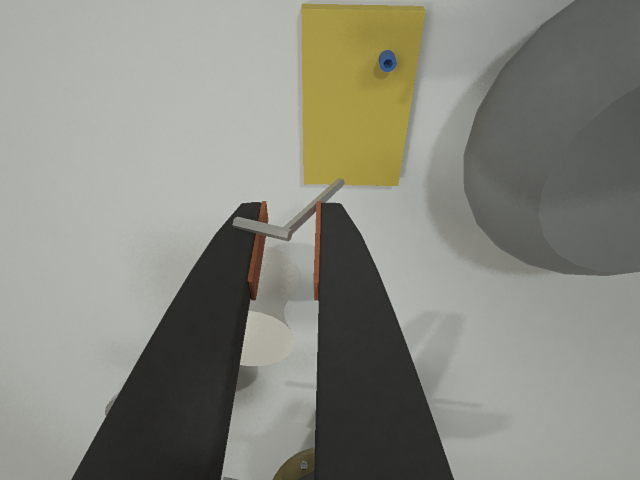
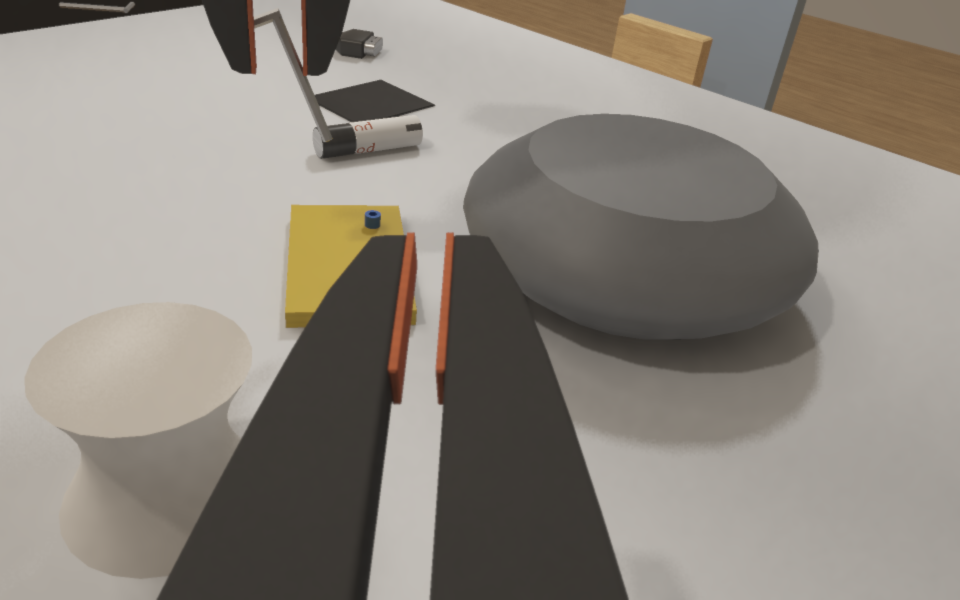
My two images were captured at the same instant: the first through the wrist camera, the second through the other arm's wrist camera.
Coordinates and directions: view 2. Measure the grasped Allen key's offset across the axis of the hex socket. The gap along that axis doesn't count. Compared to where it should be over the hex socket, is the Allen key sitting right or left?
left
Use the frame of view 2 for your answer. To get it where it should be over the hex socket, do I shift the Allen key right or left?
right
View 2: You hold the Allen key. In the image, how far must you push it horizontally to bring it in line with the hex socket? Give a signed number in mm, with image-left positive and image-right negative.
-15.5 mm
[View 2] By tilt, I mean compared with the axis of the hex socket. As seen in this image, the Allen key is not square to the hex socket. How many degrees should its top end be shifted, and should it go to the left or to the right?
23 degrees, to the right
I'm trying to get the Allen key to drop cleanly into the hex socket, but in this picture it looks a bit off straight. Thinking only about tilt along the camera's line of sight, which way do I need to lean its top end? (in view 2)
Toward the camera
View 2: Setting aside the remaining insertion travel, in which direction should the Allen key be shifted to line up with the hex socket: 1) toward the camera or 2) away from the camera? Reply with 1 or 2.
2
